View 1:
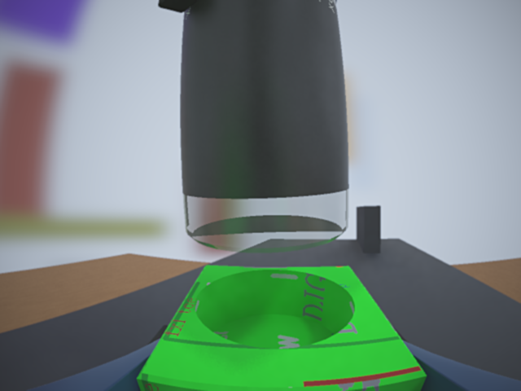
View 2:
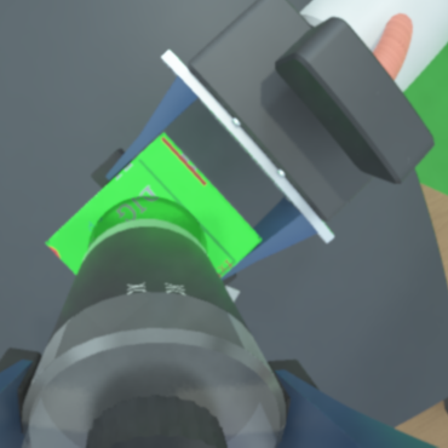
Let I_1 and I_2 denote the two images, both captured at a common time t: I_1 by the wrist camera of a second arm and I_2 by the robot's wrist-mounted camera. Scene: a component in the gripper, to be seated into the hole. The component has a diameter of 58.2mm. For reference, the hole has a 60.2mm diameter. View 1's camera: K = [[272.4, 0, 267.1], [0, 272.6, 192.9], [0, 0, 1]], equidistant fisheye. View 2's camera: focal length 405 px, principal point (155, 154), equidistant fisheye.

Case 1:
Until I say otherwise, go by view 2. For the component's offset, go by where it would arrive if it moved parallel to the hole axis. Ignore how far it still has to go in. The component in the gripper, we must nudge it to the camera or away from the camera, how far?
To the camera, 4.9 mm.
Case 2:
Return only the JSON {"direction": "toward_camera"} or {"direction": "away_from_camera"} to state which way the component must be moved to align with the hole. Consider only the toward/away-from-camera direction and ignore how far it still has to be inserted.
{"direction": "toward_camera"}
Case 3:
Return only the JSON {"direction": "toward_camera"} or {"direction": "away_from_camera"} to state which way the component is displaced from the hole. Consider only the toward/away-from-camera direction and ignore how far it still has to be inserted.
{"direction": "away_from_camera"}
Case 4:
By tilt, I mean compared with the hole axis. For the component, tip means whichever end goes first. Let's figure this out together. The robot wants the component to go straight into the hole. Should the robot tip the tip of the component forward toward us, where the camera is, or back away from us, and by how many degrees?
Back away from us, 2 degrees.
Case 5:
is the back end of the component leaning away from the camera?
yes
